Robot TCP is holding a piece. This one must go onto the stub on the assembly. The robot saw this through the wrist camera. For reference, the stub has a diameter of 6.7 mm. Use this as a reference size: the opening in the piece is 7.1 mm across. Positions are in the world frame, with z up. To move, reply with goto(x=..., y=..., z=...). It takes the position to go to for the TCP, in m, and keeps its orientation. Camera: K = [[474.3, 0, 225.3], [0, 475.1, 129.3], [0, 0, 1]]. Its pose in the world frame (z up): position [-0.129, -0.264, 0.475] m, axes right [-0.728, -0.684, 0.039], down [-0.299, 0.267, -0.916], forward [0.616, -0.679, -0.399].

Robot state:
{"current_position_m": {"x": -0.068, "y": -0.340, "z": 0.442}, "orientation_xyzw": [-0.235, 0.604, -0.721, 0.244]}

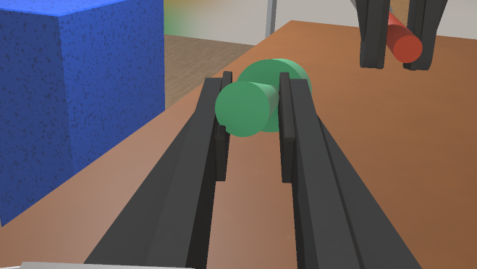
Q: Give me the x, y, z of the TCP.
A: {"x": -0.068, "y": -0.340, "z": 0.442}
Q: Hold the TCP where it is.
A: goto(x=-0.068, y=-0.340, z=0.442)
